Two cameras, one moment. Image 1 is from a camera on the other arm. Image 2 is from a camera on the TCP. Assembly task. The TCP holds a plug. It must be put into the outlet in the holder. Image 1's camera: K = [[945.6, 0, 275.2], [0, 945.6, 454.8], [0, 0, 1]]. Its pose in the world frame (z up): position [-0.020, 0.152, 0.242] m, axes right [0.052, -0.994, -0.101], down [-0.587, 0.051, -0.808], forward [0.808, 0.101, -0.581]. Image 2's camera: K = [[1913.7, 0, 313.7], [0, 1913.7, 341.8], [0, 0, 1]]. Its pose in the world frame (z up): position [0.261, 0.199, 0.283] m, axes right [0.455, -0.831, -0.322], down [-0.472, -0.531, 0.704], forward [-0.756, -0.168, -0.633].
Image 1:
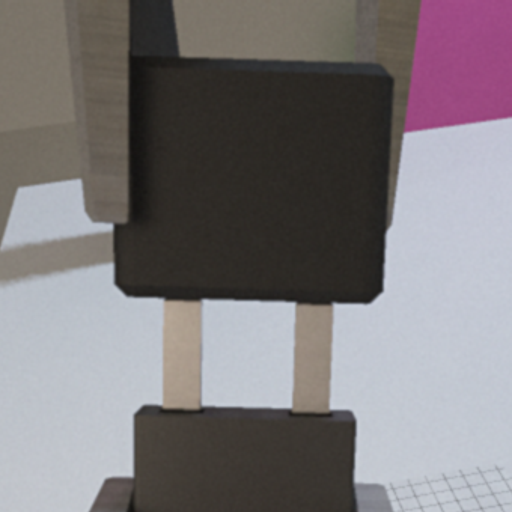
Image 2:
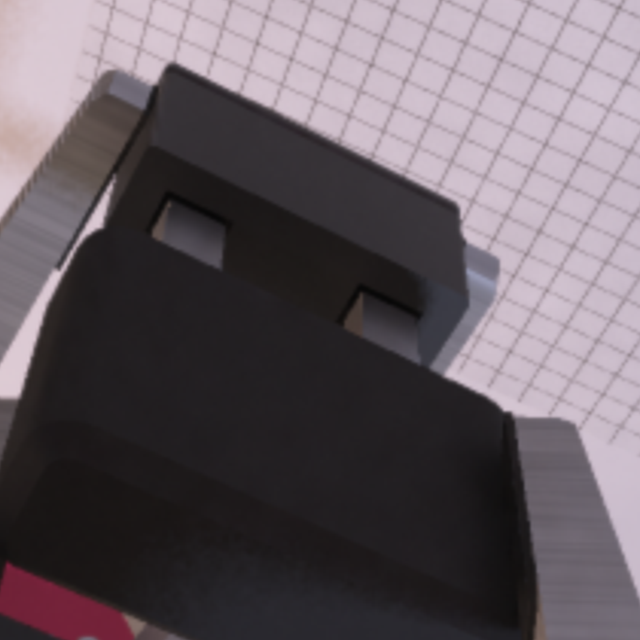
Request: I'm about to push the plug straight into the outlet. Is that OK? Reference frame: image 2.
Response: Yes. It's lined up and straight, so guide it straight in.
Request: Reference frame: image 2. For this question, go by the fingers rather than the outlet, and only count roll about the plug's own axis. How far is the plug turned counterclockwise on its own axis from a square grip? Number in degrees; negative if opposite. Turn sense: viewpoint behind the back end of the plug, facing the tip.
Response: -26.2
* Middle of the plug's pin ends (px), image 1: [246, 411]
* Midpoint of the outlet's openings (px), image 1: [246, 412]
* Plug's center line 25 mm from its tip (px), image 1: [249, 262]
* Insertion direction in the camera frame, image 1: [-0.03, 0.98, 0.20]
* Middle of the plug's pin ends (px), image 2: [286, 272]
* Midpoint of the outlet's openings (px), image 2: [285, 272]
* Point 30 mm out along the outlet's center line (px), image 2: [274, 427]
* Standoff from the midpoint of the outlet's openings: 0.2 mm
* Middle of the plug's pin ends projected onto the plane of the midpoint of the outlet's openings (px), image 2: [286, 271]
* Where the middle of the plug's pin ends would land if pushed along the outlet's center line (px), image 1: [246, 412]
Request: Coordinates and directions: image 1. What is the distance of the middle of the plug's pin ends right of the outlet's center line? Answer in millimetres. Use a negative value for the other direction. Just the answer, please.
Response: 0.0
